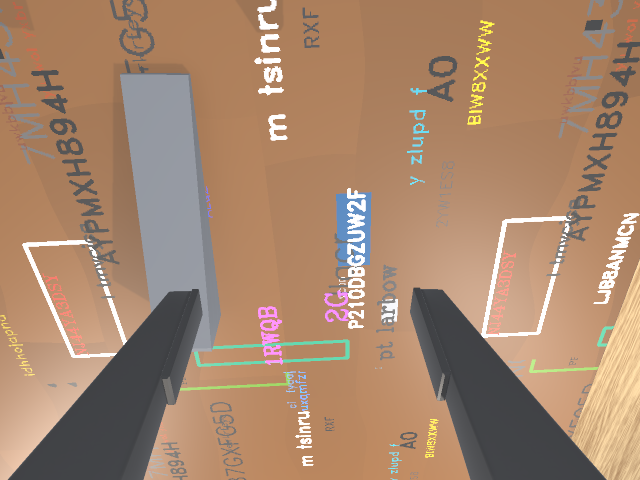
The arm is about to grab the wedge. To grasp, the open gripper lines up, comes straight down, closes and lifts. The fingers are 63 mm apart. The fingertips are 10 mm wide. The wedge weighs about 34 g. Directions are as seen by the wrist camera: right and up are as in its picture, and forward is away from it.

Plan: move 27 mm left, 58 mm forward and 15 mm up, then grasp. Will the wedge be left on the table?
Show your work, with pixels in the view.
Open fingertips: (173, 247) and (321, 246)
Their height above the table: 6 mm
Way in: a finger hits the wedge at (164, 270).
Answer: Yes
